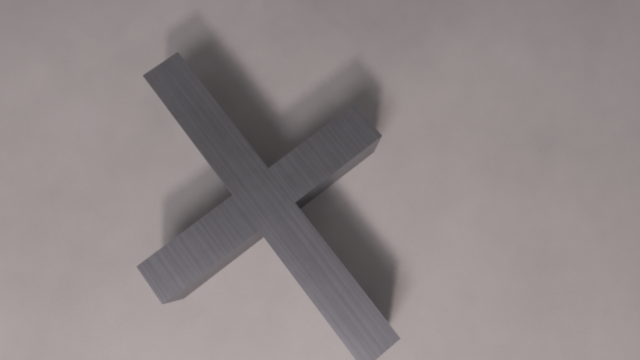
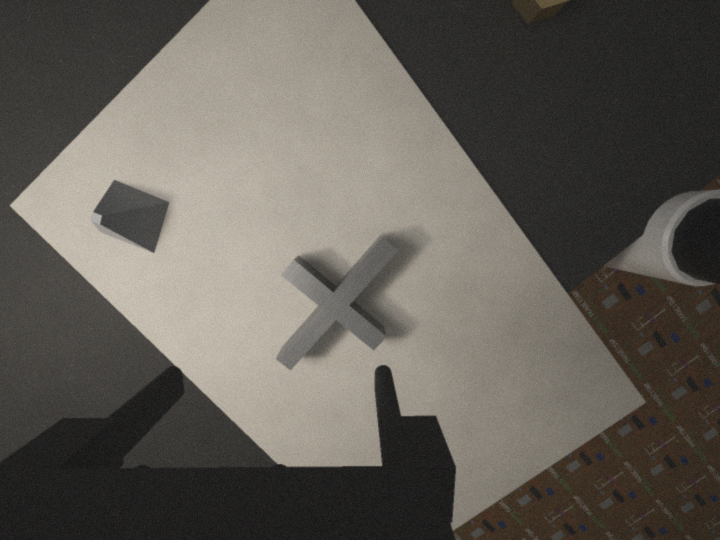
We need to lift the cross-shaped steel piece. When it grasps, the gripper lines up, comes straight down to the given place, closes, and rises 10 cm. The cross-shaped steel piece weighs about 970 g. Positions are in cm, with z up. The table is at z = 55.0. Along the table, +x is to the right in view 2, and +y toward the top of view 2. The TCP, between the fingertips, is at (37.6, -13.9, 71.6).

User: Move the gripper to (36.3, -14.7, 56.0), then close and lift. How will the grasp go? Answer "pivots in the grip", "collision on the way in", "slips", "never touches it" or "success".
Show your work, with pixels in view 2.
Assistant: Open fingertips: (261, 301) and (352, 301)
Their height above the table: 1.0 cm
Way in: a finger hits the cross-shaped steel piece at (355, 298).
Answer: collision on the way in
